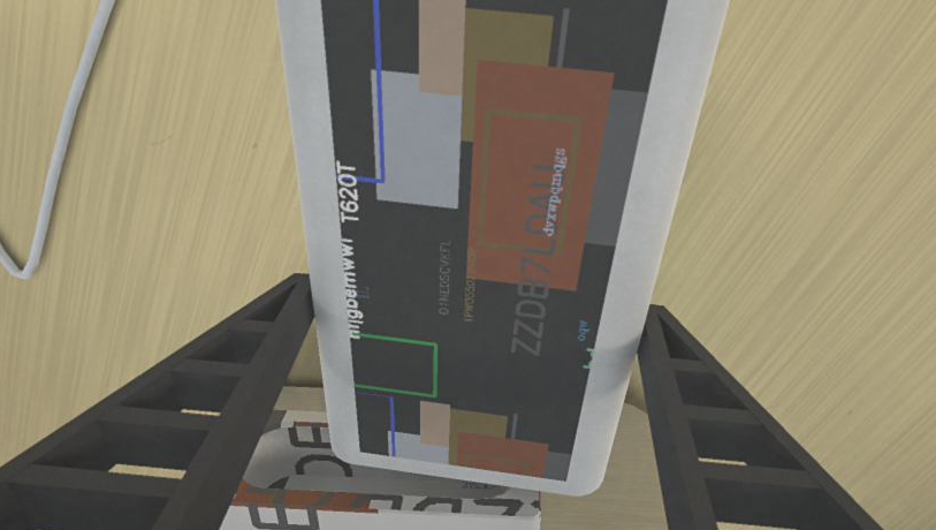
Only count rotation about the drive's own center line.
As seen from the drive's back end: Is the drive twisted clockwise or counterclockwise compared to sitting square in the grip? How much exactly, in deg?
3.3° clockwise
